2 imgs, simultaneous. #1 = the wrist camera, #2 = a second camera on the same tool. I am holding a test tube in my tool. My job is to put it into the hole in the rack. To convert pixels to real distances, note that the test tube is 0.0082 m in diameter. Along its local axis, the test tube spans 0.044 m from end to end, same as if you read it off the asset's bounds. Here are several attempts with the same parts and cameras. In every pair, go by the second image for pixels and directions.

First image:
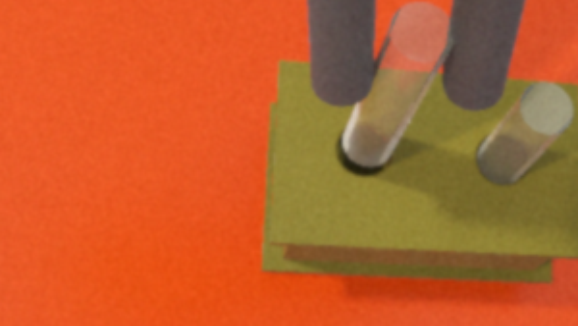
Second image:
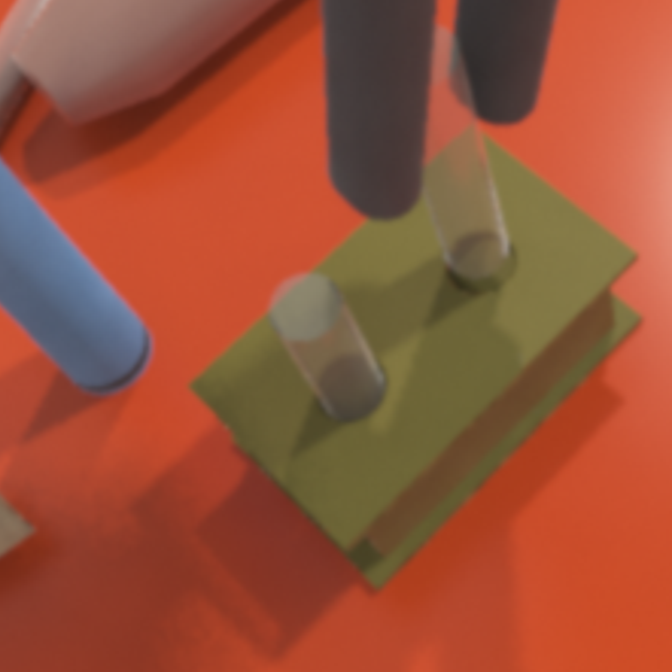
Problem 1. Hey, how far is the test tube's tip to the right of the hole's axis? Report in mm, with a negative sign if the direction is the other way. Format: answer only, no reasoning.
0.0
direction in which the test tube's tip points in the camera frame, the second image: [0.14, 0.50, 0.86]

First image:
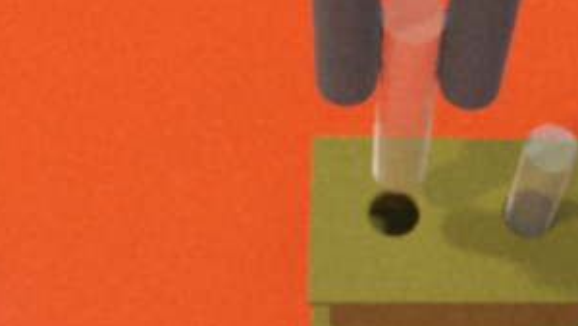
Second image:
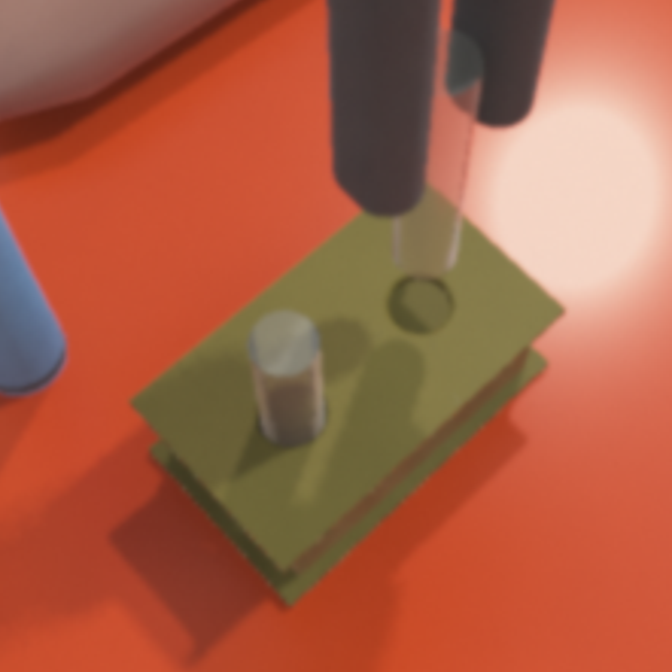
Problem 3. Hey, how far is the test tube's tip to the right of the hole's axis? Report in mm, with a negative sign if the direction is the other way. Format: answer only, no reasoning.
0.0
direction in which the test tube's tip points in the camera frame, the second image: [-0.07, 0.49, 0.87]

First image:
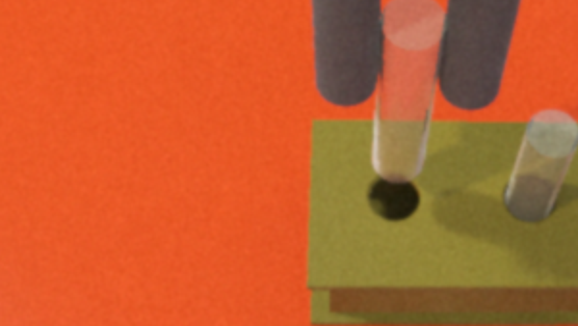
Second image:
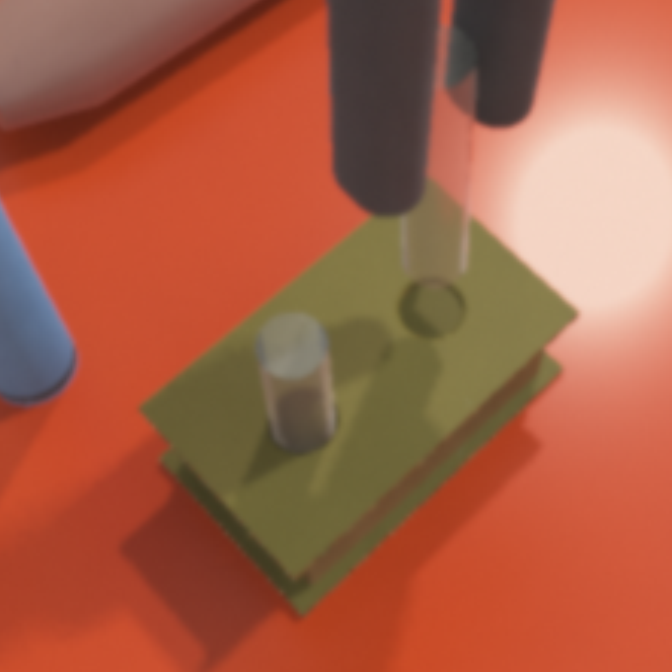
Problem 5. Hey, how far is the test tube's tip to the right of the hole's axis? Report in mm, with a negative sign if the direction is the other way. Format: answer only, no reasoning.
0.1
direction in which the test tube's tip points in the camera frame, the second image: [-0.03, 0.52, 0.85]

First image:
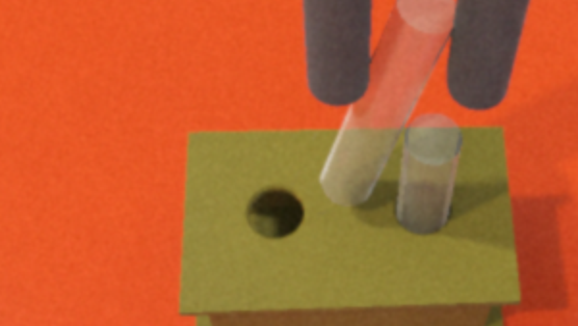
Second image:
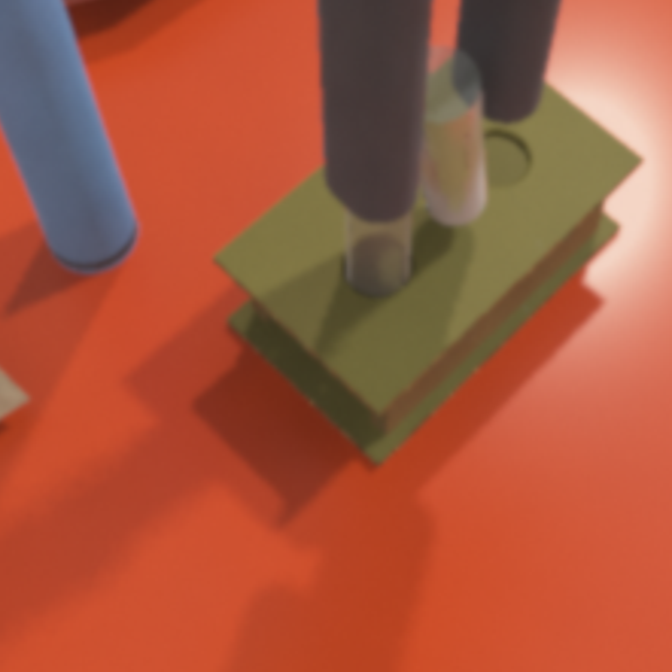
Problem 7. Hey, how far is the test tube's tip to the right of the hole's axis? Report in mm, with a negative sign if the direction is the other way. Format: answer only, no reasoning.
-4.9
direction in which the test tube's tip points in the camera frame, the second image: [0.02, 0.27, 0.96]

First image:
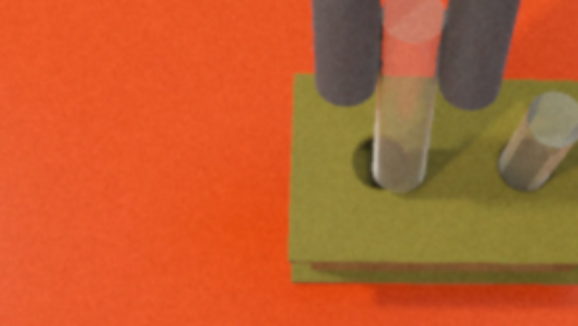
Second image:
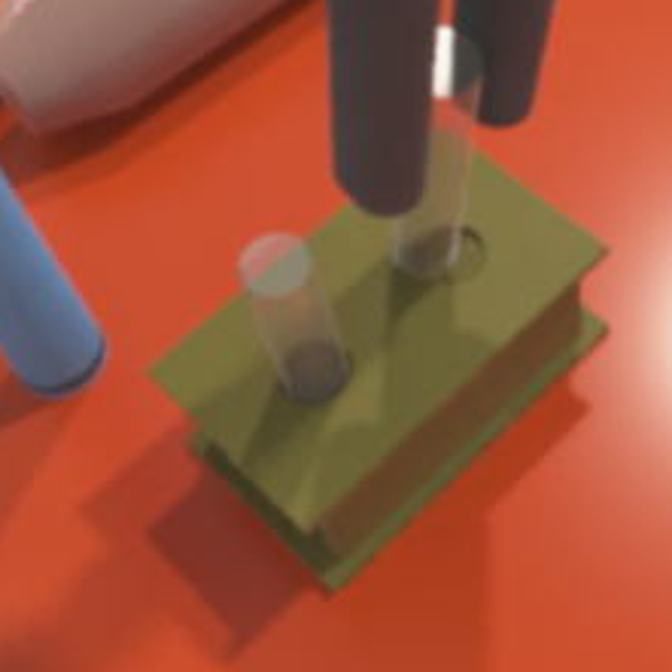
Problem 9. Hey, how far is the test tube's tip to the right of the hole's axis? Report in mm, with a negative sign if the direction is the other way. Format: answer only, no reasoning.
-3.2
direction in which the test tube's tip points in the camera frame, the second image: [-0.07, 0.49, 0.87]

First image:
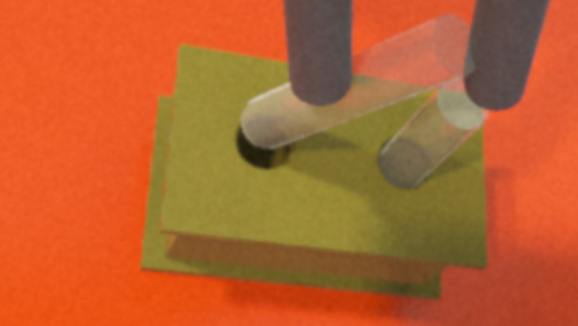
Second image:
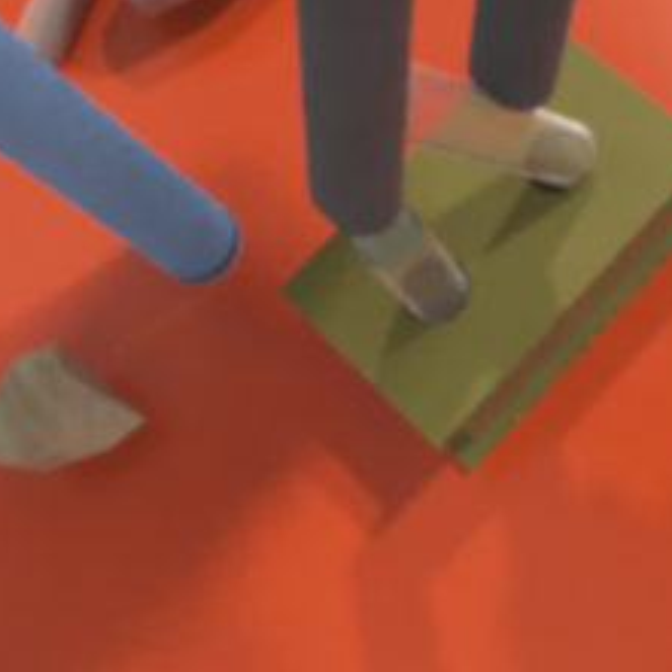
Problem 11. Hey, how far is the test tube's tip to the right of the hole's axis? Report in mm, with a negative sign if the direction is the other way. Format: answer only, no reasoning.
1.9
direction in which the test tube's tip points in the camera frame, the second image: [0.49, 0.11, 0.87]
